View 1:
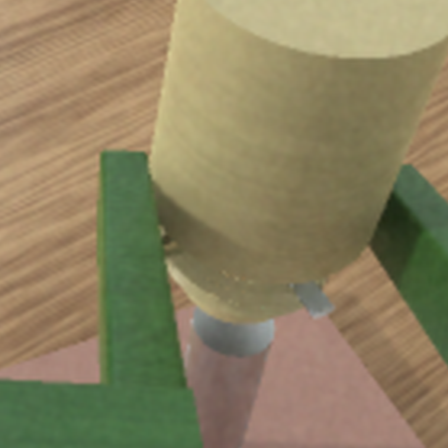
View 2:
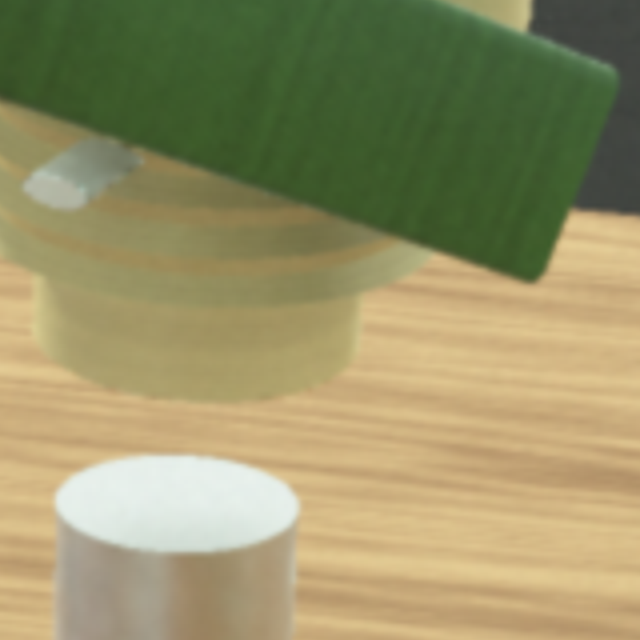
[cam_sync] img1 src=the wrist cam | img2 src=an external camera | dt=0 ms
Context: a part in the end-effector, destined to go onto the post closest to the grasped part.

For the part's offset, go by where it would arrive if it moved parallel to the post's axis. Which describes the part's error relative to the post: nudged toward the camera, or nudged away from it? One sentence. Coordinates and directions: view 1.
It's nudged away from the camera.
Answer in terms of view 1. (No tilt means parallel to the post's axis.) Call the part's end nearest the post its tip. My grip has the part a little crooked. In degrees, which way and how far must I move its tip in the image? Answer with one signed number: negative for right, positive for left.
-2°
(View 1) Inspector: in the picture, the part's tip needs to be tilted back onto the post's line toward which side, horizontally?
Right
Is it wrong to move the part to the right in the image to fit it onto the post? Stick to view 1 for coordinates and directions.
No
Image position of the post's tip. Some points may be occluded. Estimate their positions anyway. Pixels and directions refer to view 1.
(233, 323)
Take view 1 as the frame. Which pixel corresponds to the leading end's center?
(235, 279)
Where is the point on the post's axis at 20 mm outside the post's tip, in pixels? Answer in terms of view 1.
(249, 256)
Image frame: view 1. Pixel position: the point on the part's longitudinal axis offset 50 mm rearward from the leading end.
(294, 74)
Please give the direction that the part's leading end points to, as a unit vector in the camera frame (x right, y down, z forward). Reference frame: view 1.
[-0.05, 0.71, 0.70]
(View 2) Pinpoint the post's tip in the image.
(177, 503)
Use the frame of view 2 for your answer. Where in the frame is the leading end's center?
(196, 338)
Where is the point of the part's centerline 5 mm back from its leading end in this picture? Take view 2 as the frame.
(200, 266)
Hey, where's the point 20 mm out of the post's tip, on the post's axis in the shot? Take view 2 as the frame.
(185, 213)
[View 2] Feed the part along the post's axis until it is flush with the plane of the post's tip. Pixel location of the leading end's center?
(191, 490)
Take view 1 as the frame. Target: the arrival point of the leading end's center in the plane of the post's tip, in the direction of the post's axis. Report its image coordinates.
(227, 314)
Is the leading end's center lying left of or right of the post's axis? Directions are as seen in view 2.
right
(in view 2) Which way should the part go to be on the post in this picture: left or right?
left
